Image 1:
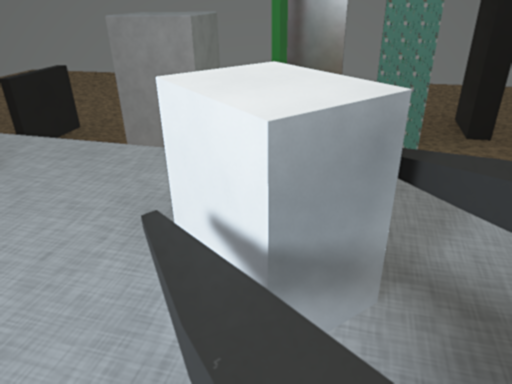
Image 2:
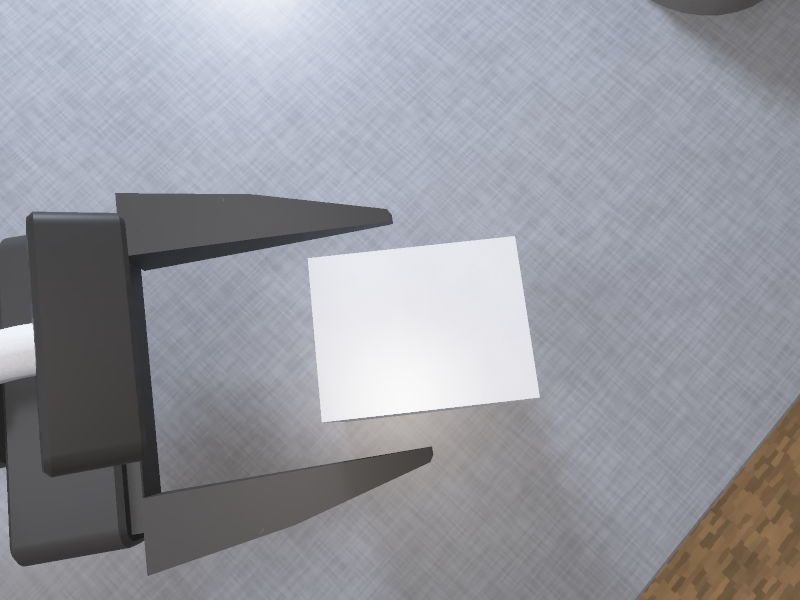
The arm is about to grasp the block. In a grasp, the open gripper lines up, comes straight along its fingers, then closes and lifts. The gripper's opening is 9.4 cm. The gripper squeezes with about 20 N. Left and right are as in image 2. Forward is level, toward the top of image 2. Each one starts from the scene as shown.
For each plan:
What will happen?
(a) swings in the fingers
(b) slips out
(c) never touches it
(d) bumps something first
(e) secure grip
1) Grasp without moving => e
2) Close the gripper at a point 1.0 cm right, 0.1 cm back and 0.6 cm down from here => e
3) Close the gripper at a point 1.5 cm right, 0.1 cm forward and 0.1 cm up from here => e
